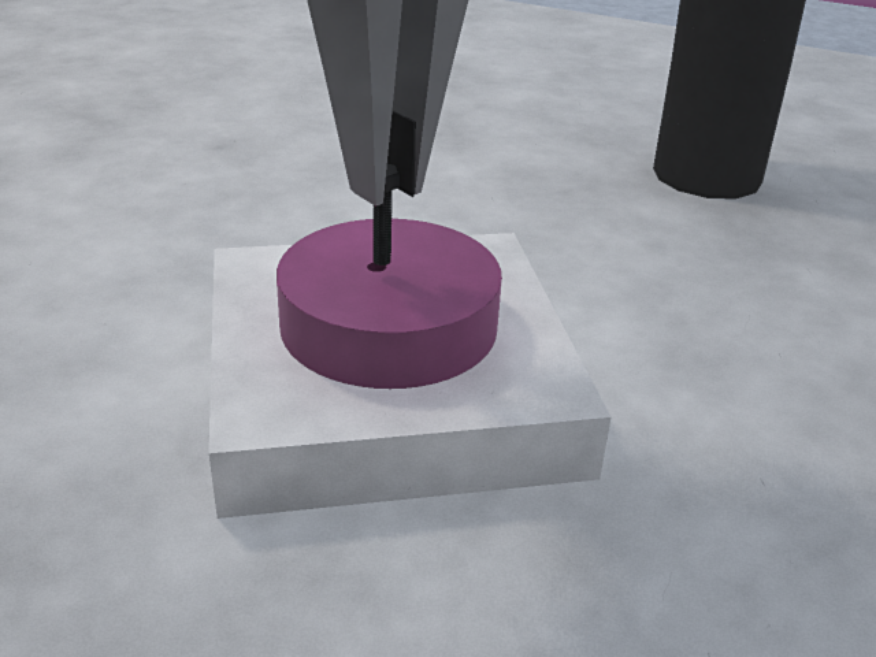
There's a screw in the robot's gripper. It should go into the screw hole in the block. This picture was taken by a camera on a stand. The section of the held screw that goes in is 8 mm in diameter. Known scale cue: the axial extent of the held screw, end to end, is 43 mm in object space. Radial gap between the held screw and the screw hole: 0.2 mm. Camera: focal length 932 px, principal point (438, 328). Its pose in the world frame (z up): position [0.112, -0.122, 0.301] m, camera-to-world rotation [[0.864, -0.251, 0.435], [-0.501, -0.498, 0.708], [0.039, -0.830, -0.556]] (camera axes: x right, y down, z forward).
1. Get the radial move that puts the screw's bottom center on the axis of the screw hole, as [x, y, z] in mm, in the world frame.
[1.5, 7.7, 0.0]

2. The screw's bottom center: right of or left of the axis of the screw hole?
Right

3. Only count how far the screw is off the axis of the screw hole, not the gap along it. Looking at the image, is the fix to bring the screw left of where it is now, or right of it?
The fix is to bring it left.

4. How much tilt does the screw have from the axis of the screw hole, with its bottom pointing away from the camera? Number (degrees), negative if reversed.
2.3

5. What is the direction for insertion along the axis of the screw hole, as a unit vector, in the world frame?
[0.00, 0.00, -1.00]

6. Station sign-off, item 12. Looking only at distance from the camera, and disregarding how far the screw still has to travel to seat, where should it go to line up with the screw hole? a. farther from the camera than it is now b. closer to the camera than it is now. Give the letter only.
a

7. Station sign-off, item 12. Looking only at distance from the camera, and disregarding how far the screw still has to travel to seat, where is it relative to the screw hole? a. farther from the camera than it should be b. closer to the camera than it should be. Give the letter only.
b

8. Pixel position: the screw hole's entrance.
(376, 266)

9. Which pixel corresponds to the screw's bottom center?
(381, 261)

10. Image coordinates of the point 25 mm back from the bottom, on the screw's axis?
(382, 209)

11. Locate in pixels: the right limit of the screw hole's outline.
(386, 267)

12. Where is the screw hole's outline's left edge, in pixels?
(367, 266)

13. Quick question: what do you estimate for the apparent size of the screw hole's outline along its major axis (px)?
19 px

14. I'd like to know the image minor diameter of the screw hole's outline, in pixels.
10 px

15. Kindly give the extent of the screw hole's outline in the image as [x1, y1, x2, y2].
[367, 262, 386, 271]

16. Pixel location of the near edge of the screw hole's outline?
(376, 271)

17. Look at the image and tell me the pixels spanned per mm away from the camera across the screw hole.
1.2

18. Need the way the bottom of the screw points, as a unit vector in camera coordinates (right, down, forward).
[-0.05, 0.81, 0.59]

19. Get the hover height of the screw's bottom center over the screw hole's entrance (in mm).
7 mm

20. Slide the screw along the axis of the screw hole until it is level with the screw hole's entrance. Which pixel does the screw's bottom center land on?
(381, 275)

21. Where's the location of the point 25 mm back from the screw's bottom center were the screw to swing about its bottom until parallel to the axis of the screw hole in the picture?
(382, 208)
